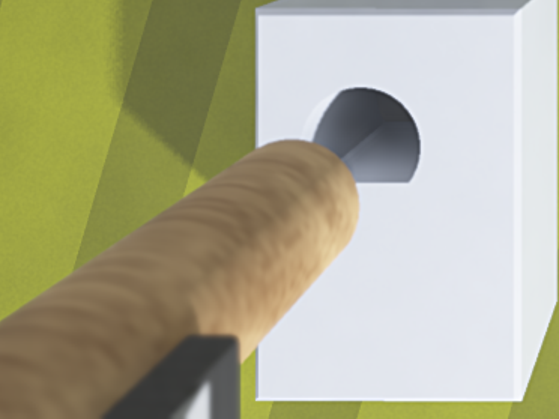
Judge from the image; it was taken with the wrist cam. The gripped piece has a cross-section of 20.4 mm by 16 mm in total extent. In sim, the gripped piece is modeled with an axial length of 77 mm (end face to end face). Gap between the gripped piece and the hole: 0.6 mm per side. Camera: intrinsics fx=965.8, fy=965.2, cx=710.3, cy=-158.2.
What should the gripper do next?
It's lined up and straight, so guide it straight in.
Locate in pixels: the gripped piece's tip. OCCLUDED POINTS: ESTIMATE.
(295, 203)
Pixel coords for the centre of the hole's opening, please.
(360, 147)
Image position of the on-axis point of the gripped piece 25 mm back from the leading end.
(208, 278)
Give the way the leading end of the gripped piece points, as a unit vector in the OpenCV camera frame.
[0.00, 0.00, 1.00]
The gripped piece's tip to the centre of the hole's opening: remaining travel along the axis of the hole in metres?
0.027 m
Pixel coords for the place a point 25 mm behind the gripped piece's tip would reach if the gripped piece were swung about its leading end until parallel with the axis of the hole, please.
(207, 278)
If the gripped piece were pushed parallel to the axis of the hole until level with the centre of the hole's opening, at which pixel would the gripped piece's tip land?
(360, 147)
